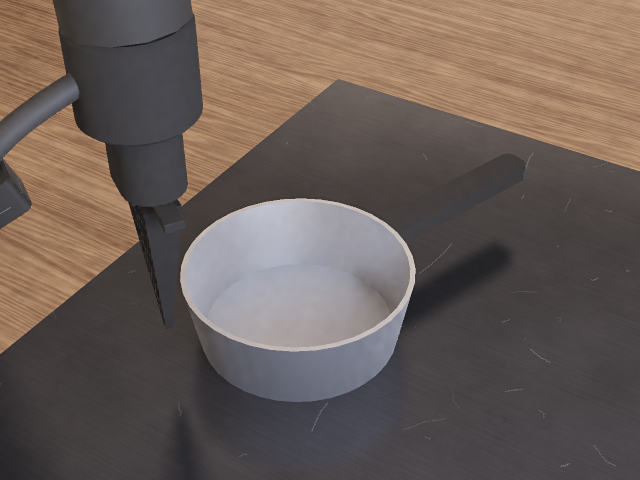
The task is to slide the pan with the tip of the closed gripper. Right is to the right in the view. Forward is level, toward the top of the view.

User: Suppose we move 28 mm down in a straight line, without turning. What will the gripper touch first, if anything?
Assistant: Nothing
